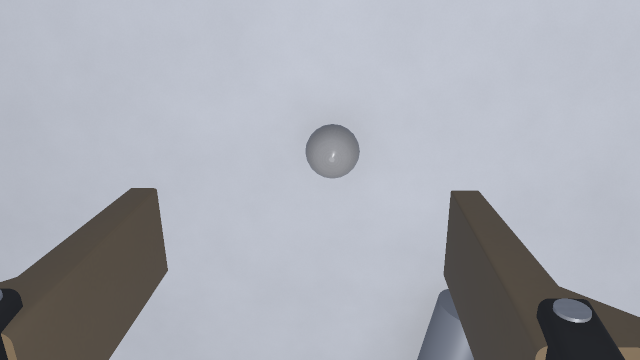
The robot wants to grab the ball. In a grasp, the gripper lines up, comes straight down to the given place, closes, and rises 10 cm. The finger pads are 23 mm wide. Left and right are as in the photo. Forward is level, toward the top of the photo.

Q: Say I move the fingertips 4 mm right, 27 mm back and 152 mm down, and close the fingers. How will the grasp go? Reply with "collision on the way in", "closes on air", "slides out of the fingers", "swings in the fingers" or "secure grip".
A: secure grip
